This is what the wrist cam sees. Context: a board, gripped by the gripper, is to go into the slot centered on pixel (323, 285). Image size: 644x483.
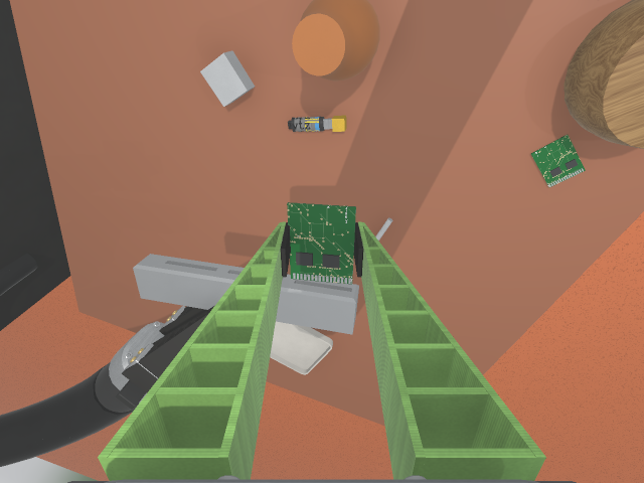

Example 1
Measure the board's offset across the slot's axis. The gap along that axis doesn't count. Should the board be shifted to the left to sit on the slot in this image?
No

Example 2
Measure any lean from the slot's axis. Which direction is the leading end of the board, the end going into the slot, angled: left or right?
right

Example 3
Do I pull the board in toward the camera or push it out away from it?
Push it out away from the camera, 18.5 mm.

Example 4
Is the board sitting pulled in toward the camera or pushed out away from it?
Pulled in toward the camera, 18.5 mm.

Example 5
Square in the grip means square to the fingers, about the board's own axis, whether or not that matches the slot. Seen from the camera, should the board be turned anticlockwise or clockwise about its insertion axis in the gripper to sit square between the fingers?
Anticlockwise

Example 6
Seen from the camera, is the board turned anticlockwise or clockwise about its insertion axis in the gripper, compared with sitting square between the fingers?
Clockwise

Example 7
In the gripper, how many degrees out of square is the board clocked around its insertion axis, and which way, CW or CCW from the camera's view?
9° CW
